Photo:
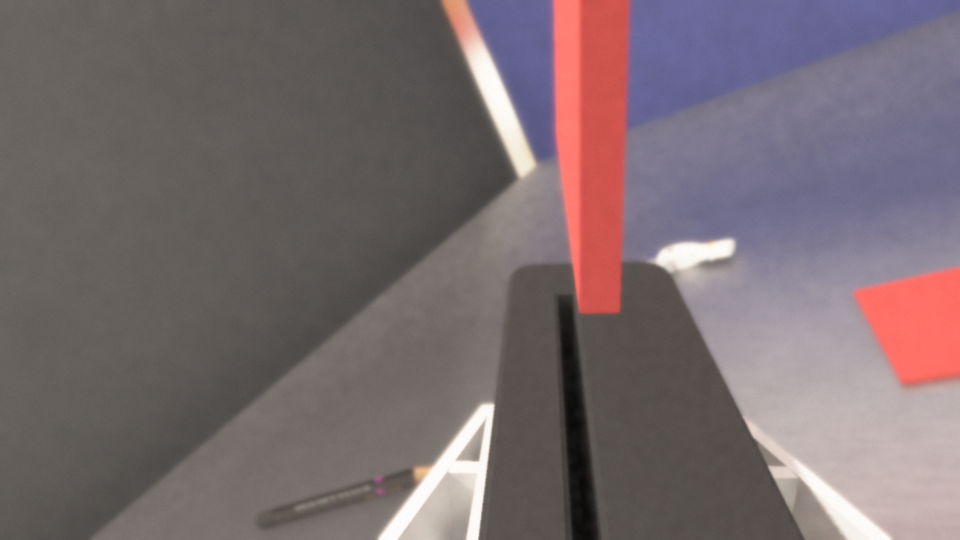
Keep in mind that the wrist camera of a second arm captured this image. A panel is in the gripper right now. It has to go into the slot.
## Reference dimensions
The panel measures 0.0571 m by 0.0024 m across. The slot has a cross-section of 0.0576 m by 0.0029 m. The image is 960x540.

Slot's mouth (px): [573, 384]
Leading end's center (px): [574, 188]
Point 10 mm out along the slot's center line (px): [573, 319]
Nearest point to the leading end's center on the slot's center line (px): [572, 174]
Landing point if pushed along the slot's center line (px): [574, 411]

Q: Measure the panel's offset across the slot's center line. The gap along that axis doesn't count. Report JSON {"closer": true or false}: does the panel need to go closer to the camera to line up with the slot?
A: {"closer": false}

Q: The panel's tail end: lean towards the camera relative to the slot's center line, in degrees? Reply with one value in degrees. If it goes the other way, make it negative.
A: 0

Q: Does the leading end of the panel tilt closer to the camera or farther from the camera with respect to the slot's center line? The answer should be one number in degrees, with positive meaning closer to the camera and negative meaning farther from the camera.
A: 0
